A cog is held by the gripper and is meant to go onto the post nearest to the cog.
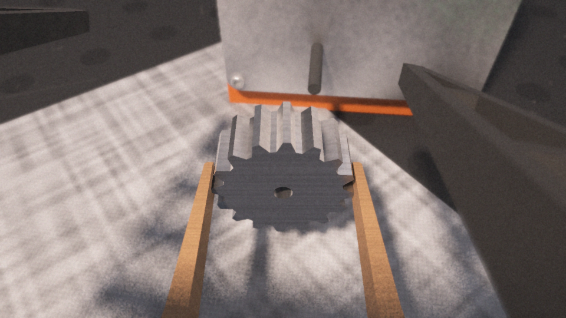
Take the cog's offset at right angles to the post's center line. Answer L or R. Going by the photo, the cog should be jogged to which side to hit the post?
R
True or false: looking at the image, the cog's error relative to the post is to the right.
False
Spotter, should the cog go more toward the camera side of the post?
No
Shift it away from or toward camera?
Away
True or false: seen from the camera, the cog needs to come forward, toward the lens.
False
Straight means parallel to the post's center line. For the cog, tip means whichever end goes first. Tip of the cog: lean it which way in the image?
Right
